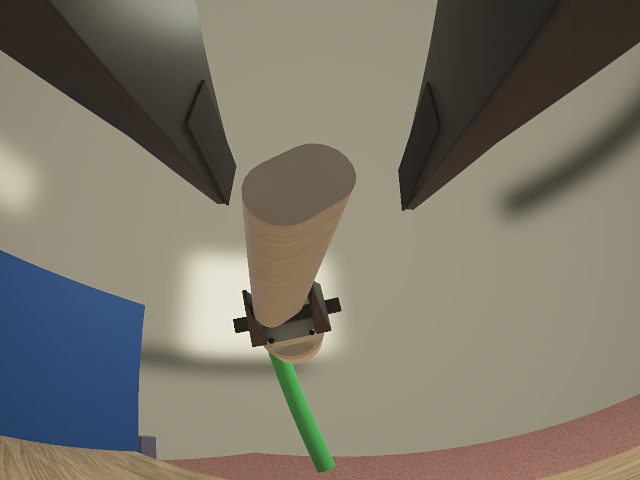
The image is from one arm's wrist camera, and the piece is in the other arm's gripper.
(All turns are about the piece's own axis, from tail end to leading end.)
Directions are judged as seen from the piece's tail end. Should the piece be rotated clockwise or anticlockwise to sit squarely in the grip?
Anticlockwise
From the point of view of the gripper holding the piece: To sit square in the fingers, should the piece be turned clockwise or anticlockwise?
Anticlockwise
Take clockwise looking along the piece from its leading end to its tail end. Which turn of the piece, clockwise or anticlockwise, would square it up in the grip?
Clockwise
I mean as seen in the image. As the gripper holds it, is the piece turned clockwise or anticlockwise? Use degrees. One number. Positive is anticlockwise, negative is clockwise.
25
